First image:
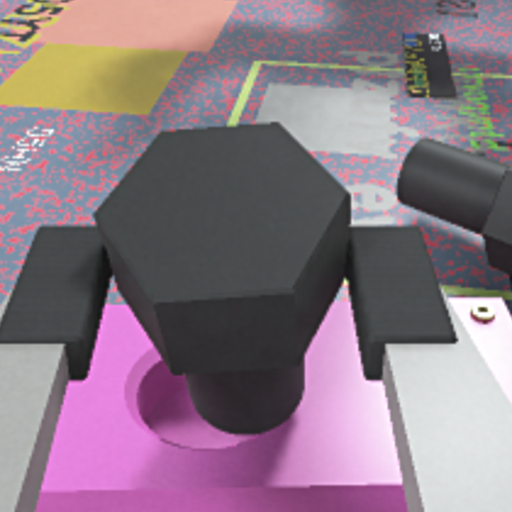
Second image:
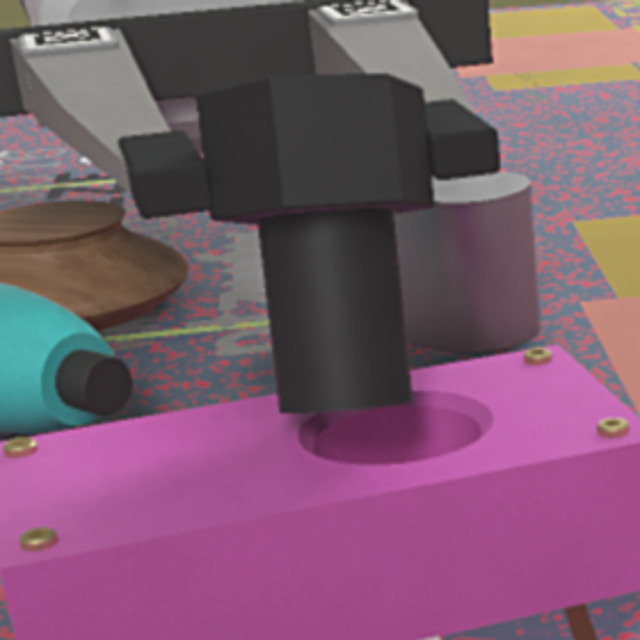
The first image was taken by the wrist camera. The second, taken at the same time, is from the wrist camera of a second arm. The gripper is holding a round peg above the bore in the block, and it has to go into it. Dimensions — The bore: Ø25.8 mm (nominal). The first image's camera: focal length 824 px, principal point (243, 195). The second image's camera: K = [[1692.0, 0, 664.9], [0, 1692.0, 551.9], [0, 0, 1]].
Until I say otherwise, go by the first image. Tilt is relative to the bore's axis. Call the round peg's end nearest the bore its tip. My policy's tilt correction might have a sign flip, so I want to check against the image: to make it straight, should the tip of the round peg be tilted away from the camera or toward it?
The tip should be tilted toward the camera.

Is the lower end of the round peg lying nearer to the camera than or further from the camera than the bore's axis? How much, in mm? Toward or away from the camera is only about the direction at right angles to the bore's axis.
Nearer, 3 mm

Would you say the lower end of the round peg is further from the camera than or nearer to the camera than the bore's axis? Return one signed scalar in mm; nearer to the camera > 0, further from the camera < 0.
3

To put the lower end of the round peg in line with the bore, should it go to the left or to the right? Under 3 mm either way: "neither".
Left

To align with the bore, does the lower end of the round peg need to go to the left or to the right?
Left

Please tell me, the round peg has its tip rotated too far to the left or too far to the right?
Too far to the right.

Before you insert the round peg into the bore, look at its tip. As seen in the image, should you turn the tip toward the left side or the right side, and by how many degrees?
The left side, 5 degrees

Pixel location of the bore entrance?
(208, 385)

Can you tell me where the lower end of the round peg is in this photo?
(246, 380)

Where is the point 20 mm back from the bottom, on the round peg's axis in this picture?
(237, 316)

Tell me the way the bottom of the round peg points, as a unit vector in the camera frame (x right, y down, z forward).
[0.07, 0.66, 0.75]

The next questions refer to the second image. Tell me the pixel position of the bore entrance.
(396, 425)

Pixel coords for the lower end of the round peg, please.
(346, 407)

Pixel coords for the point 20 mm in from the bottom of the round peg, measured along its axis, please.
(332, 274)

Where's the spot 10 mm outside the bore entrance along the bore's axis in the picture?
(389, 364)

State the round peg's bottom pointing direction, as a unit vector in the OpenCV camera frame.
[0.08, 0.99, 0.14]

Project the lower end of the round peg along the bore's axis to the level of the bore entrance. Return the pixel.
(349, 427)

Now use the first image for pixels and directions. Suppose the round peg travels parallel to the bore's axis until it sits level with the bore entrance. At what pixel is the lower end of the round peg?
(246, 394)
